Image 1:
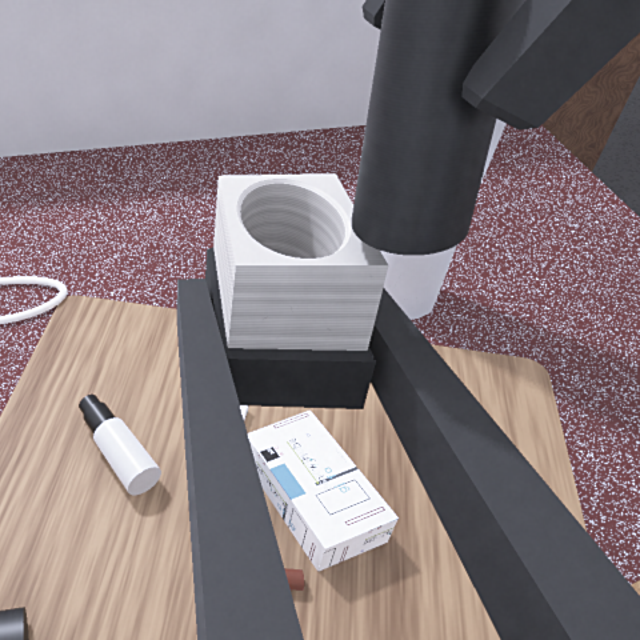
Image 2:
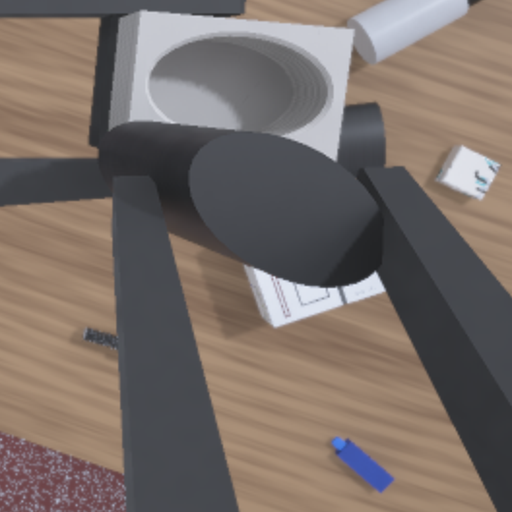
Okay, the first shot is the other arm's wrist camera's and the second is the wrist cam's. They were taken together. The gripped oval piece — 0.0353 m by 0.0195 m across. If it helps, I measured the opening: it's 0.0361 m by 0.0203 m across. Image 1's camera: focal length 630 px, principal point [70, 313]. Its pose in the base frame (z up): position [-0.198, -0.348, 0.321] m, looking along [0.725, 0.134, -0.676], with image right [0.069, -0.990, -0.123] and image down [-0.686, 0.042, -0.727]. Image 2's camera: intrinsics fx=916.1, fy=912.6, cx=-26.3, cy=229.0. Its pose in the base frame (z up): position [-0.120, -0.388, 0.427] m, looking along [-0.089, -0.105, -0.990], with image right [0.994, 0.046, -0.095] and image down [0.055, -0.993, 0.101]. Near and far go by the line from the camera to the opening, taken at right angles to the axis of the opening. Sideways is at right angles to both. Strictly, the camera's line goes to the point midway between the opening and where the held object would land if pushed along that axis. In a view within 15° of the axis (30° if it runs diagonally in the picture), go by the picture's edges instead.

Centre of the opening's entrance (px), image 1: [291, 214]
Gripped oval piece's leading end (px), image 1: [409, 221]
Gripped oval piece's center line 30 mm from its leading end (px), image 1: [443, 47]
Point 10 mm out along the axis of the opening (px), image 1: [297, 168]
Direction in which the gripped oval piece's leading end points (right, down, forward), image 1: [0.06, 0.89, 0.46]
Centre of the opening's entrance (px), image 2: [240, 89]
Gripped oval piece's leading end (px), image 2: [177, 181]
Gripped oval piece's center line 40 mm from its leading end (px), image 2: [280, 209]
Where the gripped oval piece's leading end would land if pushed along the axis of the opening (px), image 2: [172, 179]
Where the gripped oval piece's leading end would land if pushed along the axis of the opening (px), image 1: [404, 239]

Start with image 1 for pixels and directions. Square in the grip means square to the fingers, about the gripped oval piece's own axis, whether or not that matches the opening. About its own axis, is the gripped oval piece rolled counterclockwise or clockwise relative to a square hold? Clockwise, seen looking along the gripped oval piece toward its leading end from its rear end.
Clockwise

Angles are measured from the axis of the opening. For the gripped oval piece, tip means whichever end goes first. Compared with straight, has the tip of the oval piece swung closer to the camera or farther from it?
closer

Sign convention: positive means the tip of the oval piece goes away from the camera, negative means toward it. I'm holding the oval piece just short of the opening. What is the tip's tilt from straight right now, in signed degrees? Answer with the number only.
-6

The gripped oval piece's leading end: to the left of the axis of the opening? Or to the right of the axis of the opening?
Right

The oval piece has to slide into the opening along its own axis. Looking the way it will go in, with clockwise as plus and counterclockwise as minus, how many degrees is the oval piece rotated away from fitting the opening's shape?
+23°

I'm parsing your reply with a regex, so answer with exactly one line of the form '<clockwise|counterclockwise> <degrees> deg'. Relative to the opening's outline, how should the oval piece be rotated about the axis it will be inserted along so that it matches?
counterclockwise 23 deg

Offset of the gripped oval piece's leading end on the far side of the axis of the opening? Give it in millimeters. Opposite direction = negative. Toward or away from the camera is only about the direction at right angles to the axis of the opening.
-5.3

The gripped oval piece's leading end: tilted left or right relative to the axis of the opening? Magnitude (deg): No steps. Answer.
Right, 2°

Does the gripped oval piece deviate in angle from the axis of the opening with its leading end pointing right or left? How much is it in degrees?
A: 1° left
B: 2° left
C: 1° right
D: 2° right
D
